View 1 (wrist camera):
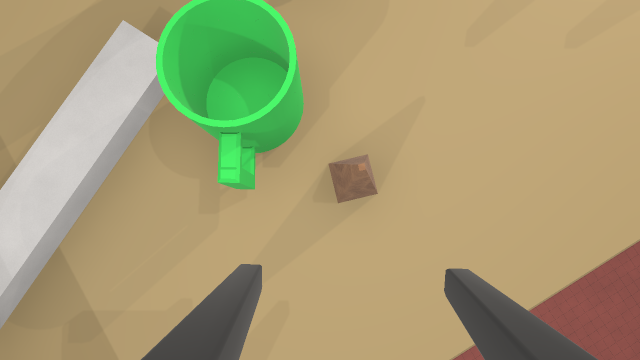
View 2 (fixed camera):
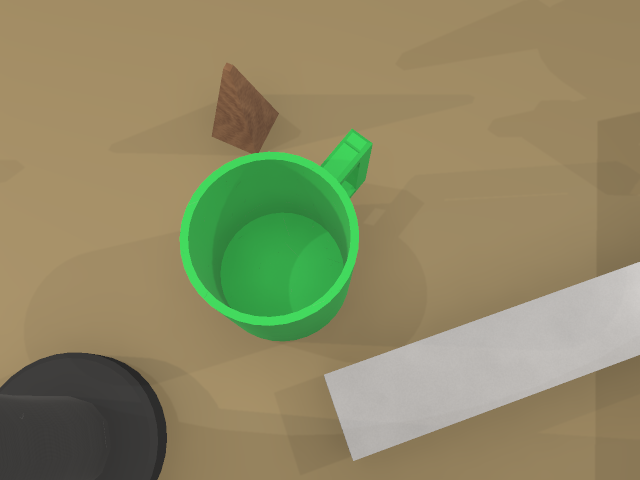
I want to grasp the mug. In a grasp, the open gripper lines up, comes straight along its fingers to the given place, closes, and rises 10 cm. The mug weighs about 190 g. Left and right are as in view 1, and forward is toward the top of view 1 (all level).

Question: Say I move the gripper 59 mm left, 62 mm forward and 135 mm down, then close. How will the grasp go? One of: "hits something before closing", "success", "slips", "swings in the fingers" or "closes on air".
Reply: success
